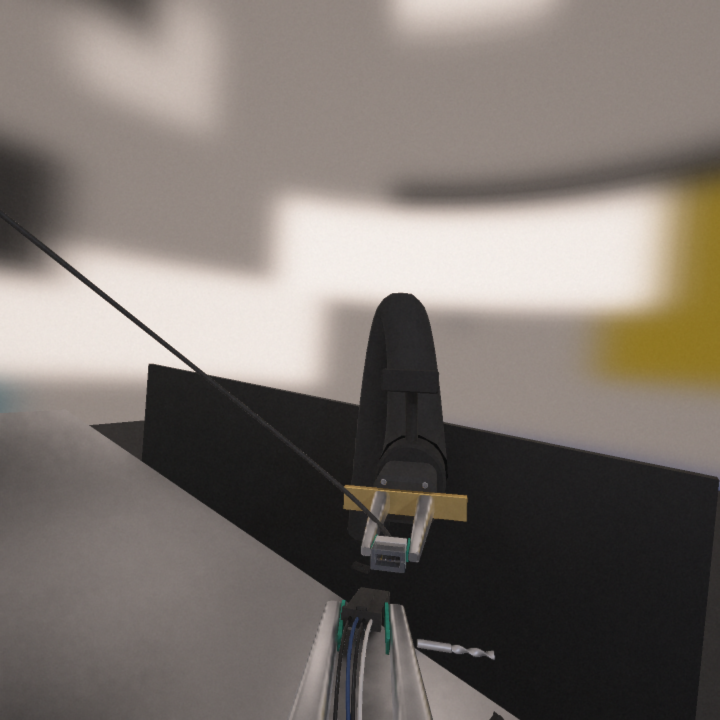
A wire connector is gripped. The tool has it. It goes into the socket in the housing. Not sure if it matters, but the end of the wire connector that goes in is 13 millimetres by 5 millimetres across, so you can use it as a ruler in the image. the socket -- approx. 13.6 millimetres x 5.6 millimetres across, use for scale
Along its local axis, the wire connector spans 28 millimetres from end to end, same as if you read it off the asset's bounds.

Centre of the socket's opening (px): [387, 560]
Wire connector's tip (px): [374, 595]
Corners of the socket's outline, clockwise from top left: [375, 553], [400, 556], [400, 567], [374, 565]
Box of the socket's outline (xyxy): [374, 553, 400, 567]
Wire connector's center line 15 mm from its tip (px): [367, 607]
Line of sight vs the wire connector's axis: 18°
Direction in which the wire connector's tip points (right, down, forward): [0.21, 0.32, 0.92]
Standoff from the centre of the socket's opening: 41 mm
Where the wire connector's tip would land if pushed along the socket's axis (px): [385, 558]
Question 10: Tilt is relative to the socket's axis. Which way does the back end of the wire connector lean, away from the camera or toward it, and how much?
Toward the camera, 8 degrees.
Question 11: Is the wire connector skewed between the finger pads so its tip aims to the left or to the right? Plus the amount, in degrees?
11° right
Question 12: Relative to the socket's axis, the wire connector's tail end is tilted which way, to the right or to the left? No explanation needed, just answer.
Left
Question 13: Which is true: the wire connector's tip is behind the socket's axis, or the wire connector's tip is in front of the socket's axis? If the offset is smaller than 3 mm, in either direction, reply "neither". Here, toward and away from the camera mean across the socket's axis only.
neither
